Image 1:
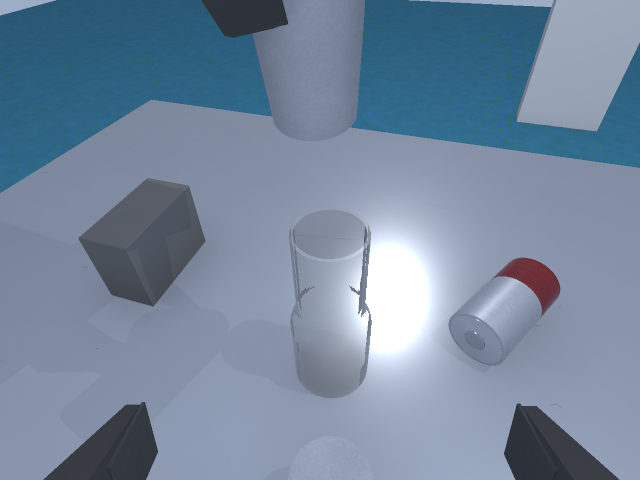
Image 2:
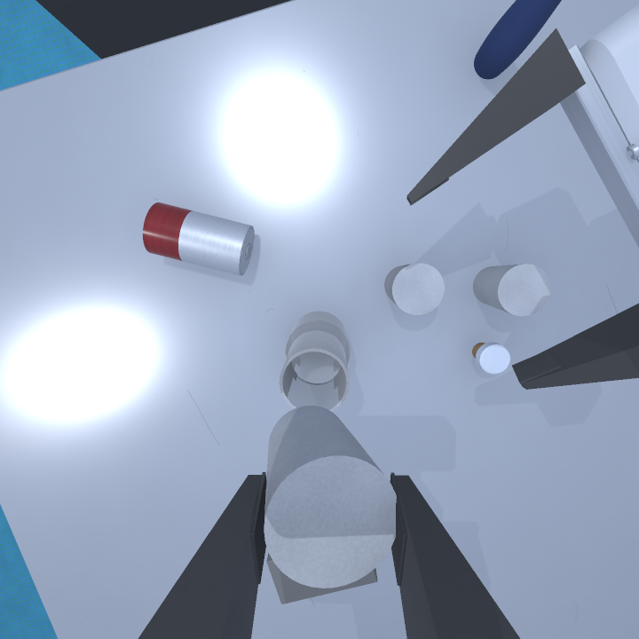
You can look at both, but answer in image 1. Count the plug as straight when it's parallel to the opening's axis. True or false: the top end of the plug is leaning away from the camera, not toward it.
False
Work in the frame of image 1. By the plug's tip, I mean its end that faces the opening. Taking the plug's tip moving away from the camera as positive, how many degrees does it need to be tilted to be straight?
-11°
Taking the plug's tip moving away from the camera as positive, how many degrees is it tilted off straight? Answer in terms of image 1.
11°
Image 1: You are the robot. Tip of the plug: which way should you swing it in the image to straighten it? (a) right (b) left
b
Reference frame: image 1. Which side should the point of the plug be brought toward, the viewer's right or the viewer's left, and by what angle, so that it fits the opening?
The viewer's left, 2°
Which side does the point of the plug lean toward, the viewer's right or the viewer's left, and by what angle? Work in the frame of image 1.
The viewer's right, 2°
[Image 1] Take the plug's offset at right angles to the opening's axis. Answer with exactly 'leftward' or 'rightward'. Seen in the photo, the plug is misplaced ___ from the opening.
leftward
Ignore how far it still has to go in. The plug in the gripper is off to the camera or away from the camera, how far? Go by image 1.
Away from the camera, 3.4 mm.
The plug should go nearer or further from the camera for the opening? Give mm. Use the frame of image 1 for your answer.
Nearer, 3.4 mm.
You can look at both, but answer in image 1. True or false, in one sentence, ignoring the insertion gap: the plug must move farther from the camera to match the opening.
False, it must not move farther from the camera.
